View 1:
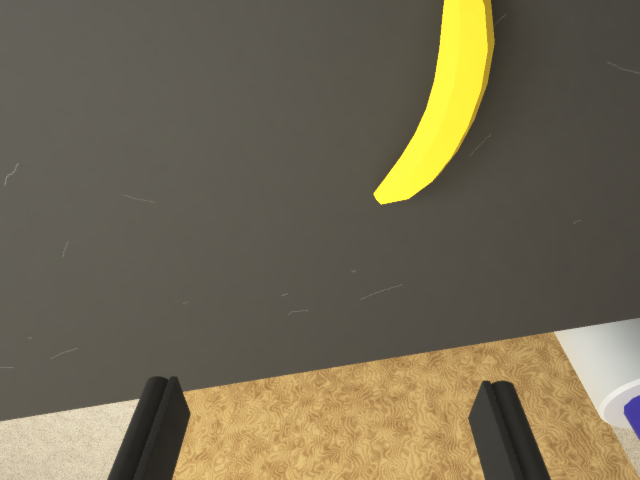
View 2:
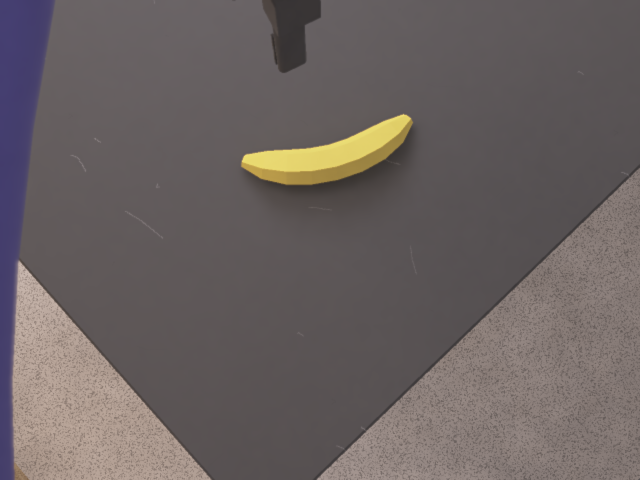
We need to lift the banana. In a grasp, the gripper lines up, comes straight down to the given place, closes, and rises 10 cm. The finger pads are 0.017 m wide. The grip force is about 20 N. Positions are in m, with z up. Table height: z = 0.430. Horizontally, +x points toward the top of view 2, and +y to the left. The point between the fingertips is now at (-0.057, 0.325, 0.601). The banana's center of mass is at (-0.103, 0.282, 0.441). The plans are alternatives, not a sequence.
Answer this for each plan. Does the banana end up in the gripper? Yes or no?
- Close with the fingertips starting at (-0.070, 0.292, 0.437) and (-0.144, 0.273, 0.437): Yes
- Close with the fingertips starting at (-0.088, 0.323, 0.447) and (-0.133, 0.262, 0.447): No
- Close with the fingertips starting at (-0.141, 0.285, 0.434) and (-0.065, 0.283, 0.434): Yes
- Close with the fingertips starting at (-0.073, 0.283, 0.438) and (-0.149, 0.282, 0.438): Yes
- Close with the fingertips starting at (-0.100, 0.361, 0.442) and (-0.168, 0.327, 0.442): No
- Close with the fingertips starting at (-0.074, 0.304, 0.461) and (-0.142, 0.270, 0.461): No
